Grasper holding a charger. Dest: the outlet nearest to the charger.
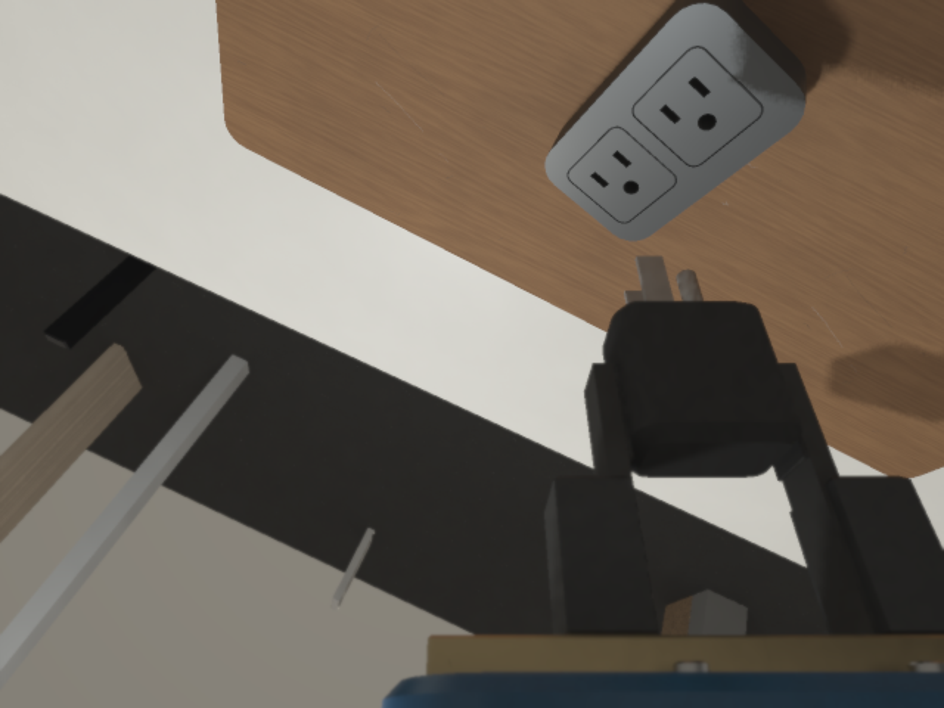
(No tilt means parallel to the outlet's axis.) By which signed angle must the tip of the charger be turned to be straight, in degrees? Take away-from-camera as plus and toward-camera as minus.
+6°
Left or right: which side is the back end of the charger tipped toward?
Right
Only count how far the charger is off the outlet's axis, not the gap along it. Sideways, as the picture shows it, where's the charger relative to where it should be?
Too far right
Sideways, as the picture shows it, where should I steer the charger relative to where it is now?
Further left
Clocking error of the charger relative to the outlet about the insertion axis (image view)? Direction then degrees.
CCW 31 deg
